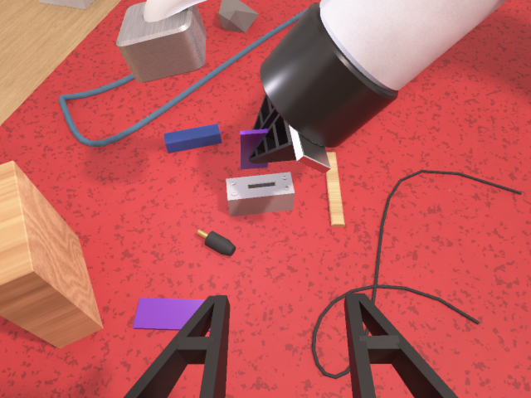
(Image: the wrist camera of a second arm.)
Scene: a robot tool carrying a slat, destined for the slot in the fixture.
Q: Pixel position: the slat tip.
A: [253, 166]
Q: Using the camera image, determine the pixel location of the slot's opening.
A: [261, 185]
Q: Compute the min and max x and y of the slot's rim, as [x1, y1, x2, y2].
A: [248, 181, 275, 188]
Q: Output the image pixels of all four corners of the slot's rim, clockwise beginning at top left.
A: [248, 184], [275, 181], [275, 185], [248, 188]
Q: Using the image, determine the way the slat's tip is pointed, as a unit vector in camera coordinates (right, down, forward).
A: [-0.06, 0.36, 0.93]
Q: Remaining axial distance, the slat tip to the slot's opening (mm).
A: 10.9 mm
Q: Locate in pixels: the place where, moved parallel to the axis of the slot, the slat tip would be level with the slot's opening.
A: [254, 175]
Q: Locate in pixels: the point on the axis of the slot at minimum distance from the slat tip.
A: [261, 176]
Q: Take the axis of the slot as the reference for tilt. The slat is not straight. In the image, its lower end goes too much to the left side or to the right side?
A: left
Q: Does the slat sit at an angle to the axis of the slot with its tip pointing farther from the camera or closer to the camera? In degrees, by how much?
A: farther, 14°
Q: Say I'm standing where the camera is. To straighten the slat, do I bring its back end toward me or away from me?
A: Away
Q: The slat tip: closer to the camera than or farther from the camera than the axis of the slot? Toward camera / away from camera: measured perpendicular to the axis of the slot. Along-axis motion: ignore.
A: farther
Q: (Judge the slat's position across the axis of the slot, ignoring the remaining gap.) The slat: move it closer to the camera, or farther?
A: Closer
